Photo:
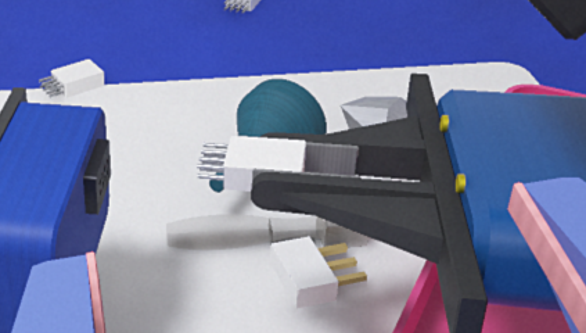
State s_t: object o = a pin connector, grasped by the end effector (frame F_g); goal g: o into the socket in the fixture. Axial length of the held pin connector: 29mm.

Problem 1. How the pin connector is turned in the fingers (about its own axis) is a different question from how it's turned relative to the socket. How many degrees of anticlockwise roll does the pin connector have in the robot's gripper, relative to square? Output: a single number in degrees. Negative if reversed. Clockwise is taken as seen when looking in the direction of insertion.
7
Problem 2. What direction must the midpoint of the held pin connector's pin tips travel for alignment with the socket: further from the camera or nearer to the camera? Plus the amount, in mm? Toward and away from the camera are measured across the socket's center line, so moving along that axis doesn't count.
Hard to tell from this view: somewhere between 3.0 mm nearer and 7.0 mm further. A closer look or another angle would help.
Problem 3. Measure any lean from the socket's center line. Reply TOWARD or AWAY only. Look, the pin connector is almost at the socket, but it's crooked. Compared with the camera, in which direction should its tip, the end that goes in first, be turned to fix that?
TOWARD
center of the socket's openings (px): (103, 176)
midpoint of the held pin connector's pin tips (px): (200, 160)
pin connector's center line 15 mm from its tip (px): (252, 164)
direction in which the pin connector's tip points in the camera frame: [-0.96, -0.06, 0.25]
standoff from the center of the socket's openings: 28.8 mm
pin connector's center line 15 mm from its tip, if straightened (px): (253, 164)
